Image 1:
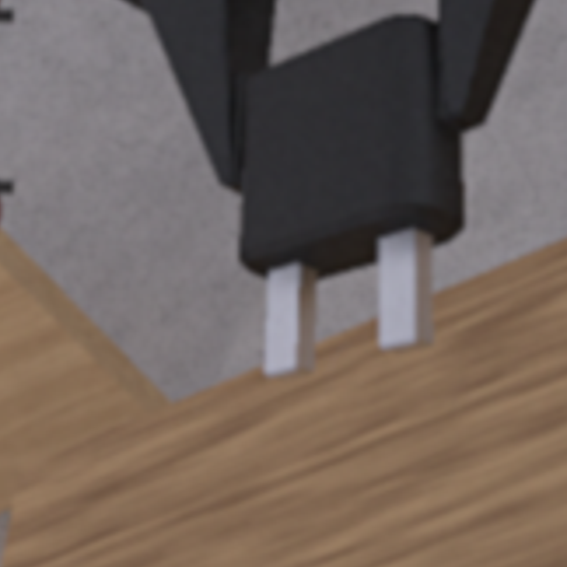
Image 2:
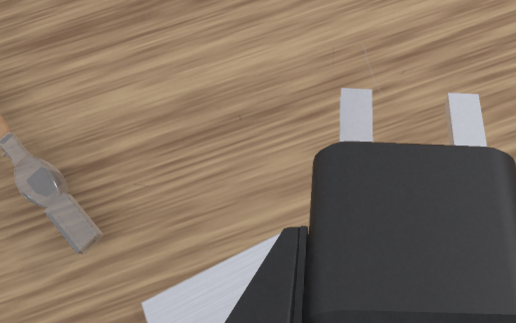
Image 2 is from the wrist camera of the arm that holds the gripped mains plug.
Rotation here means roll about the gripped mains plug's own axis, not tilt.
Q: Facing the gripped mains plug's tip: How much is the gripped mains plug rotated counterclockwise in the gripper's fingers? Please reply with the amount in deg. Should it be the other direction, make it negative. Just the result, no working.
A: 4

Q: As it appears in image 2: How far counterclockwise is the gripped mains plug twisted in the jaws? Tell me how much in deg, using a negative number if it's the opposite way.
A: -4
